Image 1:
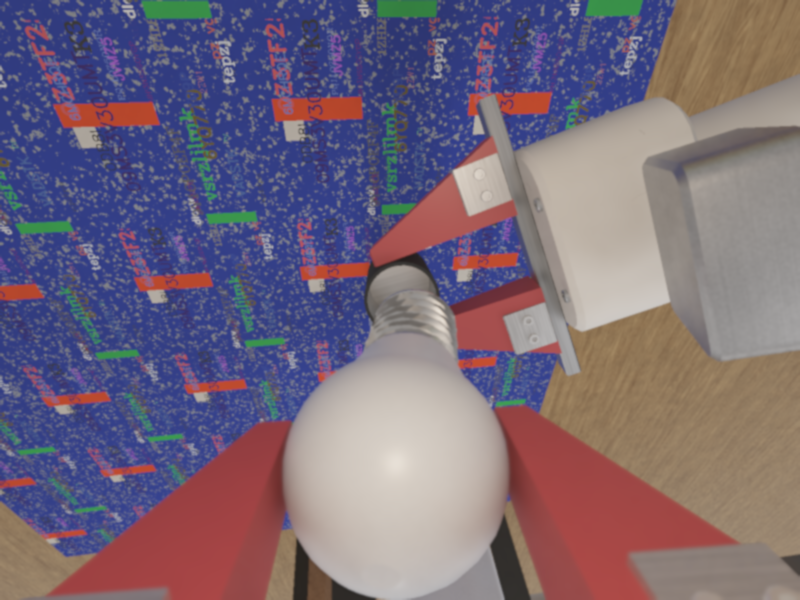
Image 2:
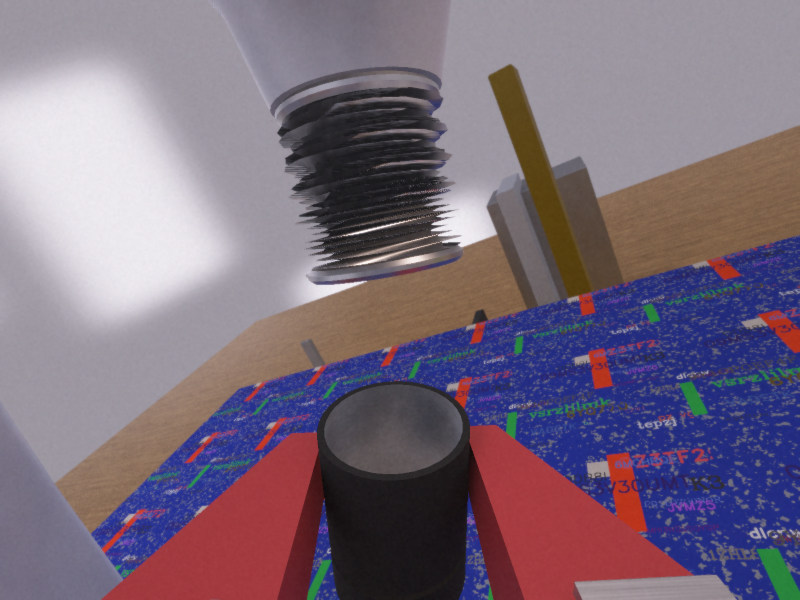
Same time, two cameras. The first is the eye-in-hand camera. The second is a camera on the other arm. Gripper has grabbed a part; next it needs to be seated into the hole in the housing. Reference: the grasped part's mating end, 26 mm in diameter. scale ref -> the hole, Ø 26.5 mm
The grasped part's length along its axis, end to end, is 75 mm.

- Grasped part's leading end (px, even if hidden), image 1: (415, 324)
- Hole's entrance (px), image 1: (402, 299)
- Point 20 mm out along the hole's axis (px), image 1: (405, 315)
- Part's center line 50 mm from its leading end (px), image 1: (398, 448)
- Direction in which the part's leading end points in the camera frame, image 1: [0.10, -0.44, 0.89]
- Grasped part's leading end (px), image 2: (386, 269)
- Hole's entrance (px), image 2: (393, 422)
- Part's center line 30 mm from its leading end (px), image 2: (352, 74)
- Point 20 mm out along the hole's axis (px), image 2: (389, 328)
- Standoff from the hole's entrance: 31.8 mm
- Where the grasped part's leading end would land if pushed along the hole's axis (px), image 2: (393, 431)
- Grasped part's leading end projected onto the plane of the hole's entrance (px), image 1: (408, 297)

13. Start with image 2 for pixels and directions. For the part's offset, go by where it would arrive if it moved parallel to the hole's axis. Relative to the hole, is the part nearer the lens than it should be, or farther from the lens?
Nearer

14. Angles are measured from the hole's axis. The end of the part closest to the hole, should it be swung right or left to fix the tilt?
It should be swung left.

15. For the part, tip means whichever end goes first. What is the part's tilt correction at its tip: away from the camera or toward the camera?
The tip needs 12° away from the camera.
